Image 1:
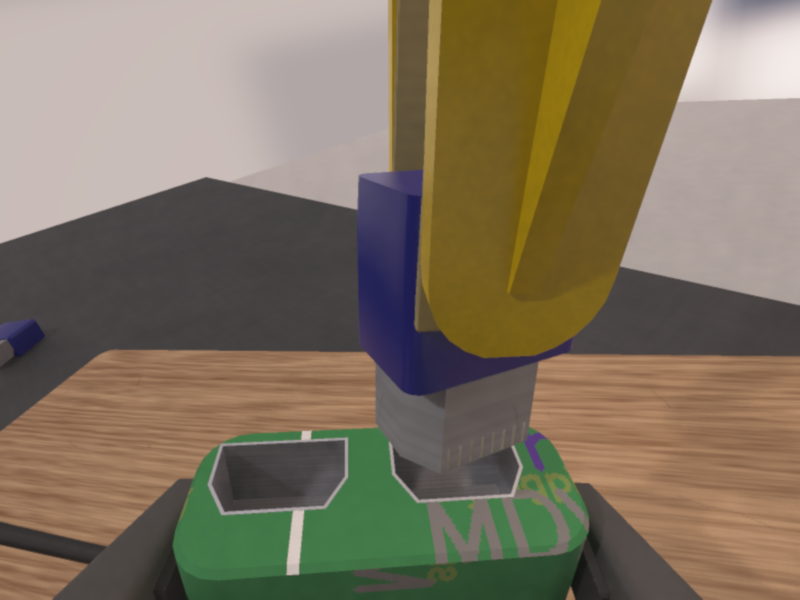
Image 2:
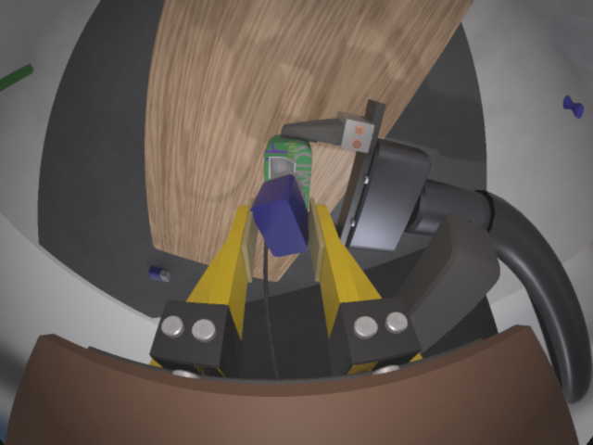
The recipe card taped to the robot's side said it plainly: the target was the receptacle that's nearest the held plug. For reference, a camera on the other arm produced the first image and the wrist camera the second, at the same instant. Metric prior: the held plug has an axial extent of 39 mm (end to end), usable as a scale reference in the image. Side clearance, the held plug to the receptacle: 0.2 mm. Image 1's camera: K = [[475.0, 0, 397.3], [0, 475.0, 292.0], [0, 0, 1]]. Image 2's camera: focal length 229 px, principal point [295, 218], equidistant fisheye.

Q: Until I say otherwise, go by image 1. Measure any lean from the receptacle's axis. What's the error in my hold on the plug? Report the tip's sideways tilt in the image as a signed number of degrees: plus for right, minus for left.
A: 2°

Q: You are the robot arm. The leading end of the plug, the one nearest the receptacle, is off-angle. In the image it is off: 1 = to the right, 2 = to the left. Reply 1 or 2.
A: 1

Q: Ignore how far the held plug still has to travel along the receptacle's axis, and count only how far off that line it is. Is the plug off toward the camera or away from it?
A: toward

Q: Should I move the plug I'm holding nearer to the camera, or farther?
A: I should move it farther.

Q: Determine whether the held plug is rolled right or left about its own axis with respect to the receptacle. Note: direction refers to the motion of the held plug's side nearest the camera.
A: right

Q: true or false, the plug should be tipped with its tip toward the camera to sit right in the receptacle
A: false

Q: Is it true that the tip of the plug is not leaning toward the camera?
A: No
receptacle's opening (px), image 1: [456, 463]
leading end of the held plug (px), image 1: [458, 429]
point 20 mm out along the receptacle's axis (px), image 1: [467, 375]
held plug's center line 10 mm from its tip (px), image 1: [462, 375]
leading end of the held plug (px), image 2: [290, 188]
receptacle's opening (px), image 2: [282, 175]
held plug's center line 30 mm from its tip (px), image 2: [282, 218]
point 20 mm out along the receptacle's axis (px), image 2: [280, 190]
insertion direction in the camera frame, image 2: [0.00, -0.56, 0.83]
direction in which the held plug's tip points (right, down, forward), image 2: [0.09, -0.56, 0.83]
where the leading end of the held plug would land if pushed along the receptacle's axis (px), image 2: [290, 178]
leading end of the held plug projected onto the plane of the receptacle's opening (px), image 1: [451, 488]
